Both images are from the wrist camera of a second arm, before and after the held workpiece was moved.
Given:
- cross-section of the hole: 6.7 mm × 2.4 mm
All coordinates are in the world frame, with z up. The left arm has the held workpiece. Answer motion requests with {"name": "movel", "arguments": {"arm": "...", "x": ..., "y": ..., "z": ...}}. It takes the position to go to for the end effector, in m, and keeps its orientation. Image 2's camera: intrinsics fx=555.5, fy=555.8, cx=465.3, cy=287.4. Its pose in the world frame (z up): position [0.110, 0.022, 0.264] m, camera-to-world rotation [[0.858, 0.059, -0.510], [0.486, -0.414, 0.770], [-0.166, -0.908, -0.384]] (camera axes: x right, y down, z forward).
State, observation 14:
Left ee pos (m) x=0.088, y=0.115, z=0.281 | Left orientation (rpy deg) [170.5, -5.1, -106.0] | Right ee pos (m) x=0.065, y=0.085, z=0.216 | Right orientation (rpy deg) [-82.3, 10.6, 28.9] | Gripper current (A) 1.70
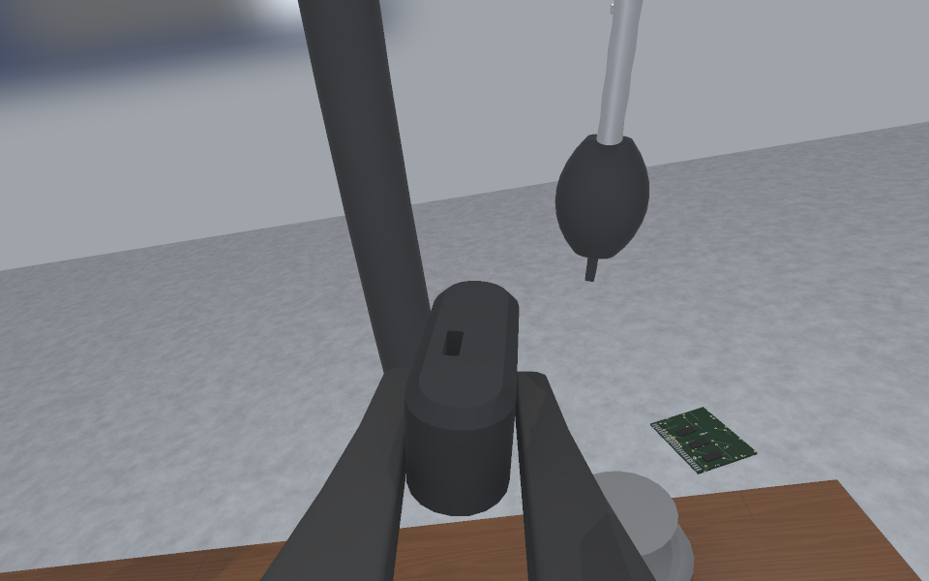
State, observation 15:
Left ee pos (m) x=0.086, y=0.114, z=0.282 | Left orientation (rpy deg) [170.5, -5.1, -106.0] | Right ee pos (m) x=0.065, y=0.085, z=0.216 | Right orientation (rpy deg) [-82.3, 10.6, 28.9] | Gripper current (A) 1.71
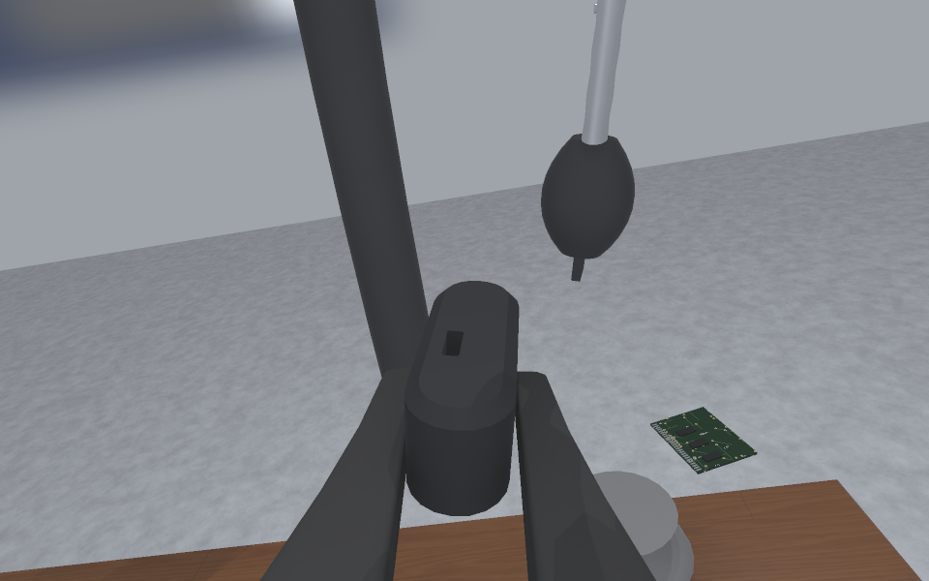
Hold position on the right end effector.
{"name": "movel", "arguments": {"arm": "right", "x": 0.065, "y": 0.085, "z": 0.216}}
